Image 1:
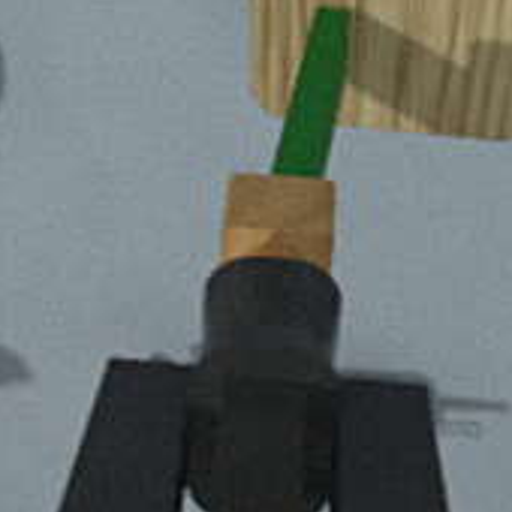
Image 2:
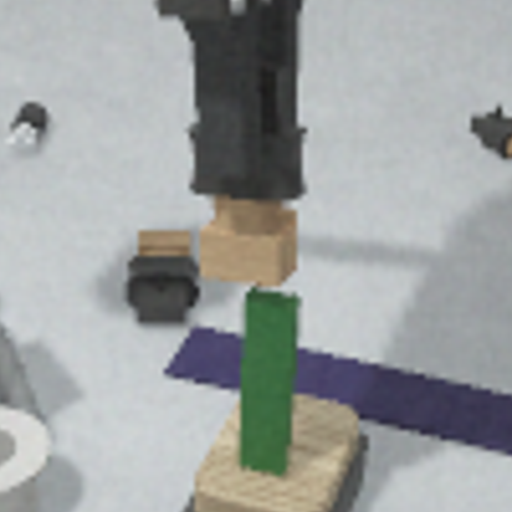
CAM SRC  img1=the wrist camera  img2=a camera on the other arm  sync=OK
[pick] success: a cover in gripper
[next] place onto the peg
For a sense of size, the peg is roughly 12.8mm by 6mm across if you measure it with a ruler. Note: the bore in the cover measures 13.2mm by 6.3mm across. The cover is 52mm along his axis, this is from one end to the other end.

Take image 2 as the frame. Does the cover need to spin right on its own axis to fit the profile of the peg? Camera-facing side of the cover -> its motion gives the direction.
Yes

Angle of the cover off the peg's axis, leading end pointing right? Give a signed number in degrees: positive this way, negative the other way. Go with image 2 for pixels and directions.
3

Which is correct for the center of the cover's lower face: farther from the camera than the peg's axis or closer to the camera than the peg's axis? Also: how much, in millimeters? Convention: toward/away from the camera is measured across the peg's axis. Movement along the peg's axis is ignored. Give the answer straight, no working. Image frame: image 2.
Farther, 2.1 mm

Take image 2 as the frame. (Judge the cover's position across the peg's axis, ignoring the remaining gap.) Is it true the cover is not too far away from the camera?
No

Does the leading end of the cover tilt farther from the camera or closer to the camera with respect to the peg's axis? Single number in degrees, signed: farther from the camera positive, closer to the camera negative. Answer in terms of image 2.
-8

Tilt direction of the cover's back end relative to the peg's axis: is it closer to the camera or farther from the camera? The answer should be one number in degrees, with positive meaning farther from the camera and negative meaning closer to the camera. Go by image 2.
8

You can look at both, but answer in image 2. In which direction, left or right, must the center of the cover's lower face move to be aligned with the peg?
Right
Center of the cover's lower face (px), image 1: [277, 239]
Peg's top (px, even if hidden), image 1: [279, 252]
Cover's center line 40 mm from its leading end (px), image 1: [258, 467]
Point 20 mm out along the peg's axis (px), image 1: [253, 358]
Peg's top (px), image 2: [272, 294]
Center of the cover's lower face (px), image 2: [249, 273]
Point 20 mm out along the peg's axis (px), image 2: [276, 221]
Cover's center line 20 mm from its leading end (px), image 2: [247, 195]
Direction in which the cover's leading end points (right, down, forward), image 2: [0.04, 0.82, 0.57]
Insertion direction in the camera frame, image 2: [-0.01, 0.73, 0.68]
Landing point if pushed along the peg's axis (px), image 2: [248, 288]
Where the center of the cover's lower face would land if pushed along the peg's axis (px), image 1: [282, 218]

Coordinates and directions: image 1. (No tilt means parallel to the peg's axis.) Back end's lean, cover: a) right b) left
a

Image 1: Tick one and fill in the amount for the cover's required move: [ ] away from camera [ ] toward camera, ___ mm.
Away from camera, 6.2 mm

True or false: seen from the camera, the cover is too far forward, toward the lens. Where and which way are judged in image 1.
True
